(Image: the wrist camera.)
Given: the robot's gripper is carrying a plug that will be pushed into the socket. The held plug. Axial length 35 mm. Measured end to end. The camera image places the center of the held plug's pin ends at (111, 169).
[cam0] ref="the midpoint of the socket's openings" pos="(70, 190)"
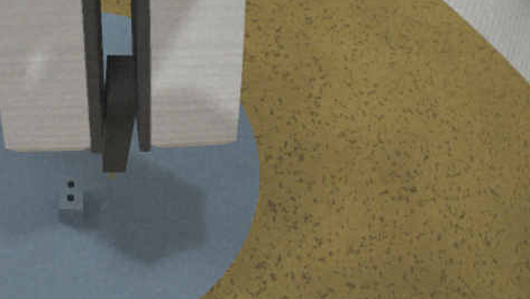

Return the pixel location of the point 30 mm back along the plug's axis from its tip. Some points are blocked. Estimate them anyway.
(120, 94)

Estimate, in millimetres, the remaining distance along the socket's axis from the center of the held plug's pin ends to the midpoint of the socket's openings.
13.6 mm

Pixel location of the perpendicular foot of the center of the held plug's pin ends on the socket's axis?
(70, 169)

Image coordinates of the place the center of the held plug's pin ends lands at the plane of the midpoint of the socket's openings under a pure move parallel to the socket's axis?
(107, 191)

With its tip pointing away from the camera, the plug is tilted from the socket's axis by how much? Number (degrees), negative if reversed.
0

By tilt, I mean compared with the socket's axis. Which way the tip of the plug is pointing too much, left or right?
It points too much to the right.

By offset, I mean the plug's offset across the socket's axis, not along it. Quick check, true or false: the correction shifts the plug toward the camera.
True

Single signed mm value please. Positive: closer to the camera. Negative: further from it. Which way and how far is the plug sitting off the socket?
-0.8

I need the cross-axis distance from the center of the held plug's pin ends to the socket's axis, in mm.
8.9 mm
